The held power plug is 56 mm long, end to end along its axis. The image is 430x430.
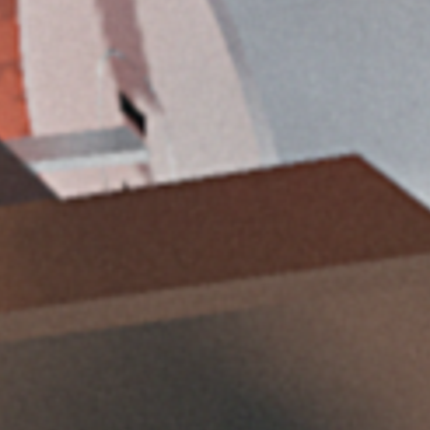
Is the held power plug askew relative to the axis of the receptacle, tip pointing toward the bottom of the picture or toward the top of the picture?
down
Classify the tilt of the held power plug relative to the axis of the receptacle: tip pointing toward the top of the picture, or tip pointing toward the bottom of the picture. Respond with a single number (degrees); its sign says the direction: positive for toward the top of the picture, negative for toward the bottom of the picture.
-3
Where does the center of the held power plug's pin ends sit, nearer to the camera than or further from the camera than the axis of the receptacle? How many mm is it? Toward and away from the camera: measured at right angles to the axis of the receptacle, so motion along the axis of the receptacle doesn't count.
nearer, 4.6 mm
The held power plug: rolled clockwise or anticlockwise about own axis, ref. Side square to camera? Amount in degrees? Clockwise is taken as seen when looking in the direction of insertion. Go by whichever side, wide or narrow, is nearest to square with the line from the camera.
clockwise, 32°
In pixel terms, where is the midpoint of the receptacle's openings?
(134, 160)
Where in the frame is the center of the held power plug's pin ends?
(139, 190)
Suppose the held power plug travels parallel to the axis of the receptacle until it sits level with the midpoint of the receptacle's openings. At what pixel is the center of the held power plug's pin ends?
(155, 188)
